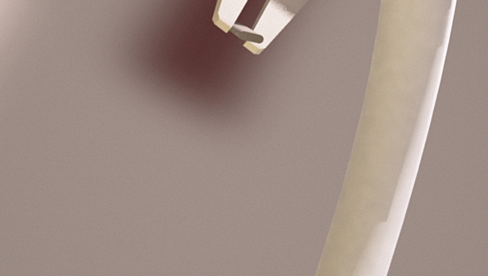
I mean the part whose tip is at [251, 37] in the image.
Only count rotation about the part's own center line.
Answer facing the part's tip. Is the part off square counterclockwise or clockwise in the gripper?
Counterclockwise
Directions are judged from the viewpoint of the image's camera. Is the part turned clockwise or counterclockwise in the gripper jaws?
Counterclockwise
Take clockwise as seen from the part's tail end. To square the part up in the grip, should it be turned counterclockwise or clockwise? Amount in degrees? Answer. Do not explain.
Counterclockwise, 24°
